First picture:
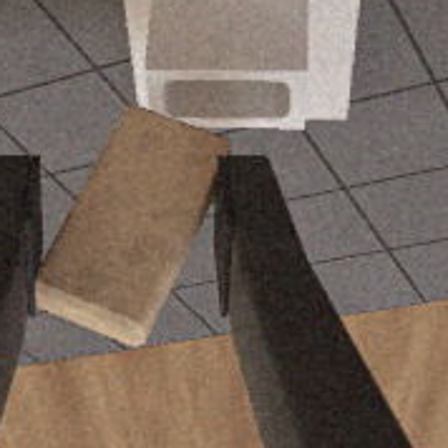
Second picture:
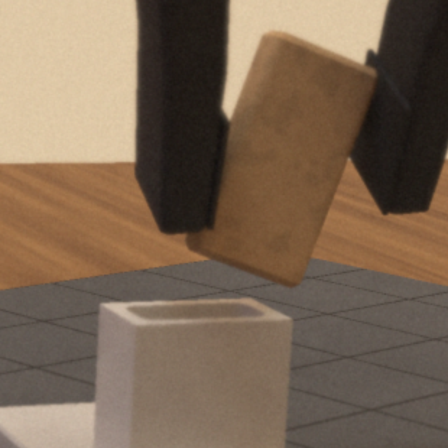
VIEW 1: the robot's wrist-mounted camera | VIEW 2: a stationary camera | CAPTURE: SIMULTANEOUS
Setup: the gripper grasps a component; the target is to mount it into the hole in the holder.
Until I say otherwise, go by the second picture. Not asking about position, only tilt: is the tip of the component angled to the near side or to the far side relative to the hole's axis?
Near side
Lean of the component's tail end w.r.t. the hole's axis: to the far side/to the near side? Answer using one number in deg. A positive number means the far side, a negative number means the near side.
9
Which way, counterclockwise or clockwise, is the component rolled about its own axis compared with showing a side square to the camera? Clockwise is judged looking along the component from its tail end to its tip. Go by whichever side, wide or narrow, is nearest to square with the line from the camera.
Counterclockwise
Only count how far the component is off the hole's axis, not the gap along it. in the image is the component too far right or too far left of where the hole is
too far right
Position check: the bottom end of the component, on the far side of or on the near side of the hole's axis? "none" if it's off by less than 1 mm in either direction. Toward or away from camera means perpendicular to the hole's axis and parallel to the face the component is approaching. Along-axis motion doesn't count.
Far side
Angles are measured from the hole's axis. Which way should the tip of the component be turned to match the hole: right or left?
Right
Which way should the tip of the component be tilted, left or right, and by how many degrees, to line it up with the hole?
Right, 18 degrees
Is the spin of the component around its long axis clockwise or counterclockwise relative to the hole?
Clockwise
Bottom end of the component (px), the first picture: [181, 131]
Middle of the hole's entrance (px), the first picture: [226, 99]
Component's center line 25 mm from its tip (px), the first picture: [96, 296]
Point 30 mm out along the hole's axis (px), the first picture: [215, 309]
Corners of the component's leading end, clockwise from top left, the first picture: [135, 104], [228, 138], [226, 157], [135, 123]
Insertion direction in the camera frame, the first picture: [0.08, -0.84, 0.53]
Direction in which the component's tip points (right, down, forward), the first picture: [0.41, -0.79, 0.45]
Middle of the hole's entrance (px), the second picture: [195, 311]
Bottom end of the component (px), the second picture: [239, 269]
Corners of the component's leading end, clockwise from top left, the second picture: [188, 249], [278, 283], [291, 288], [200, 255]
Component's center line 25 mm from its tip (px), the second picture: [313, 74]
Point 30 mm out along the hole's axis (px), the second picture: [209, 61]
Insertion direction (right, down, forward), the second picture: [-0.05, 0.98, 0.20]
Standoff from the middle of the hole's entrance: 5.0 mm
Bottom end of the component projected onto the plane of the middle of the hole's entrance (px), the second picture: [237, 309]
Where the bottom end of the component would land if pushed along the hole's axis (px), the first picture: [183, 99]
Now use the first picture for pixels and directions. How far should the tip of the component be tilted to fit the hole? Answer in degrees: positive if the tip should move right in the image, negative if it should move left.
-20°
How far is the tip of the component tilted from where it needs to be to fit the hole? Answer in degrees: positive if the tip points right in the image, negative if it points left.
+20°
